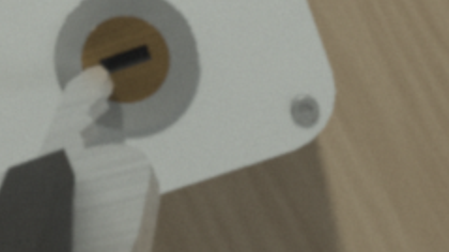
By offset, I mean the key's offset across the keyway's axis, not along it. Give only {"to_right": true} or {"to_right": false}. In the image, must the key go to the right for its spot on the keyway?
{"to_right": true}

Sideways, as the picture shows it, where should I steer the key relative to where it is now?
Further right

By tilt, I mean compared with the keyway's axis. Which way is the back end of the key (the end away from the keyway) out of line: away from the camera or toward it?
Away from the camera

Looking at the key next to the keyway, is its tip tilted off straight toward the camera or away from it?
Its tip is tilted off toward the camera.

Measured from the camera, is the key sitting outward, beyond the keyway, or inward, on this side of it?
Outward
